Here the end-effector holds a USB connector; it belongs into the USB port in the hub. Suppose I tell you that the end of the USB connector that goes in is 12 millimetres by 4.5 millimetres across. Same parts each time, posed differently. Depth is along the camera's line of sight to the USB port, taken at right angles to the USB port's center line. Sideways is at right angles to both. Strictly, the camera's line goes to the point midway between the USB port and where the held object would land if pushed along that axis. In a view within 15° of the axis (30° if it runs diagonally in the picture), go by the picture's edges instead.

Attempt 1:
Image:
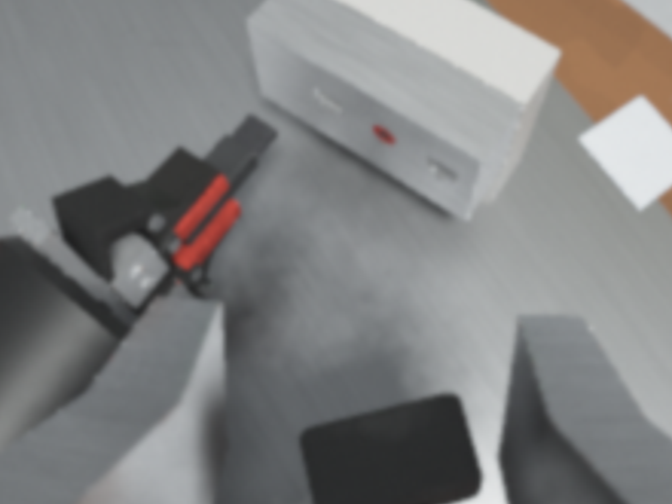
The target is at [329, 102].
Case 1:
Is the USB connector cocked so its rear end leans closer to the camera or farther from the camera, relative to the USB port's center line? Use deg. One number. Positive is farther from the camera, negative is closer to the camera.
0
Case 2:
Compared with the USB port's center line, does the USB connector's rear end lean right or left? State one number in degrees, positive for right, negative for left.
0
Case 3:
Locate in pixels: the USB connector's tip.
[264, 123]
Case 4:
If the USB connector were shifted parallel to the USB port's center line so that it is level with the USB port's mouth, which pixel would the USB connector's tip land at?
[299, 82]
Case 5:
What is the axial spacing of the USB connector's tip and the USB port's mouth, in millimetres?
20.2 mm

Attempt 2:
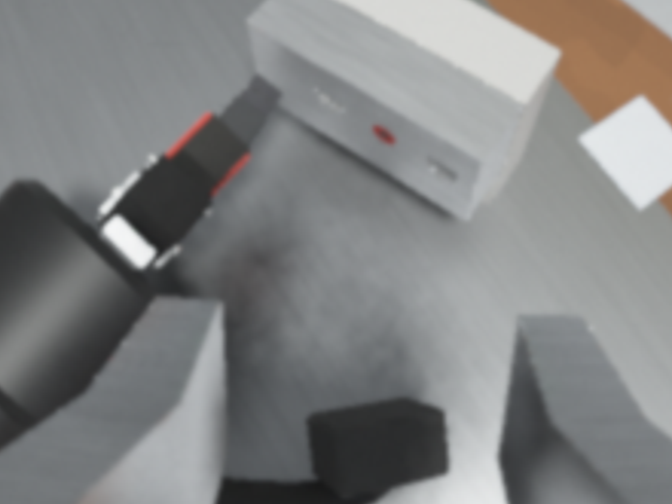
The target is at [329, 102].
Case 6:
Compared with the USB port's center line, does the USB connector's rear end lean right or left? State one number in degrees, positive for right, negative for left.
4
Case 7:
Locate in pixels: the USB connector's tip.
[268, 84]
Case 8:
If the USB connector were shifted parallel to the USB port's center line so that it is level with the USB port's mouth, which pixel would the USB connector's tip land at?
[277, 75]
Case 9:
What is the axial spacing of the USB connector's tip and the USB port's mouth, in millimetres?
4.9 mm

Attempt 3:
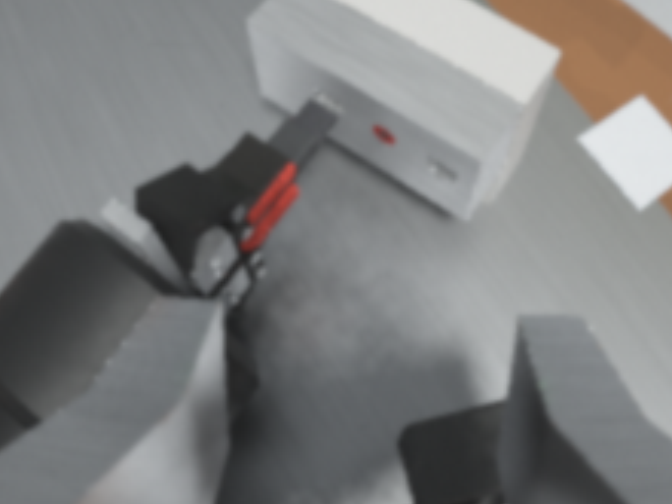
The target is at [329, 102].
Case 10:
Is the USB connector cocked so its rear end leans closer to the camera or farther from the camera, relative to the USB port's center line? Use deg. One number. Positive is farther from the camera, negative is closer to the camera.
0
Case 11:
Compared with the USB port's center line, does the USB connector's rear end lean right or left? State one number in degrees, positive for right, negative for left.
0
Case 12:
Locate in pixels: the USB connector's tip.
[323, 109]
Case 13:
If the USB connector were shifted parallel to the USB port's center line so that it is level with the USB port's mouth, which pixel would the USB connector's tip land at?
[329, 102]
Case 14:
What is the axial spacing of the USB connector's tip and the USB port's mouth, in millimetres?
3.5 mm

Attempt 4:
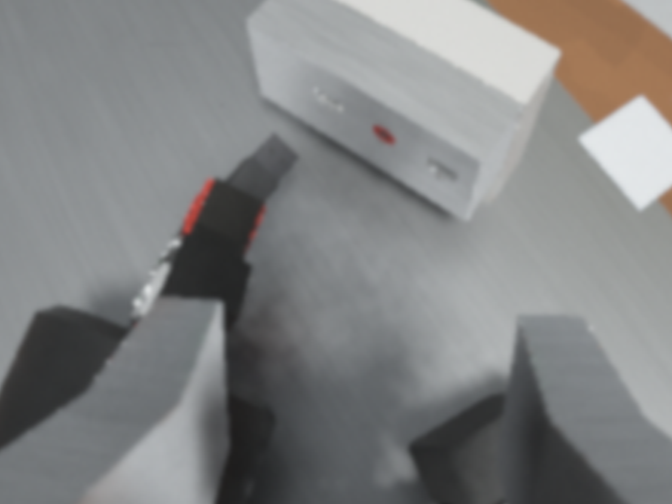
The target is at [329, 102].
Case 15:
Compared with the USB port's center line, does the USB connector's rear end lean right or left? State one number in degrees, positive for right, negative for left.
-2
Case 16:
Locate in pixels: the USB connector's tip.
[285, 145]
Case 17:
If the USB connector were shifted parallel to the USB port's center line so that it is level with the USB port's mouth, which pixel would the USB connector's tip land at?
[325, 97]
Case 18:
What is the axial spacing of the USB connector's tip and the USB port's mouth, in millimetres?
22.8 mm

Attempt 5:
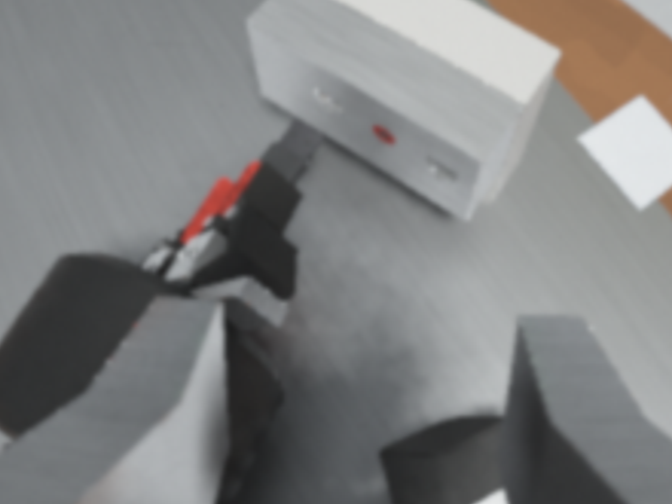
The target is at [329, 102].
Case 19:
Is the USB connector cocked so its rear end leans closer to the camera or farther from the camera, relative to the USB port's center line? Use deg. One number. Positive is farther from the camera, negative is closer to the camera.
2
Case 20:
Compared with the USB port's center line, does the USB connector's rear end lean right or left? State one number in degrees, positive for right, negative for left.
3
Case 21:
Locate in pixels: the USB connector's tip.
[310, 128]
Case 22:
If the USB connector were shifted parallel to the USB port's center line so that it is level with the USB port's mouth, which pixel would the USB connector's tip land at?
[329, 105]
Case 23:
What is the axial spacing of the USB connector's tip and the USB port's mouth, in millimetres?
11.4 mm

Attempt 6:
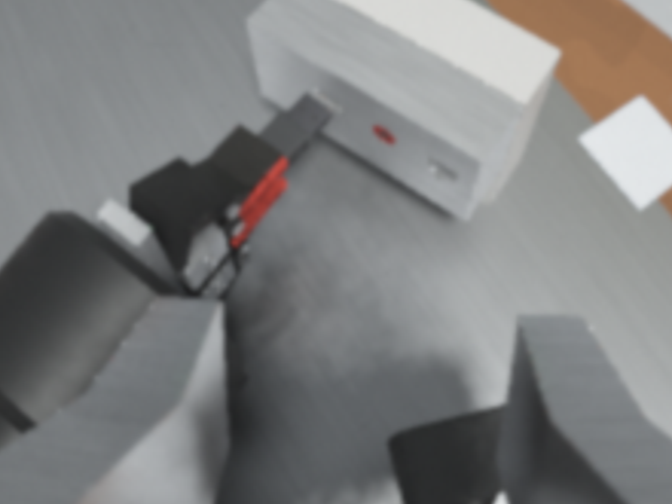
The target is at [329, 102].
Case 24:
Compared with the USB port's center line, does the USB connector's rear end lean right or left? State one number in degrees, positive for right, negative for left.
-5
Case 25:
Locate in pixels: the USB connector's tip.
[319, 104]
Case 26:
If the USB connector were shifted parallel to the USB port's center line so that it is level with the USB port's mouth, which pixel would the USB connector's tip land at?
[328, 95]
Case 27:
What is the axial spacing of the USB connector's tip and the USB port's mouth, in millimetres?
4.8 mm
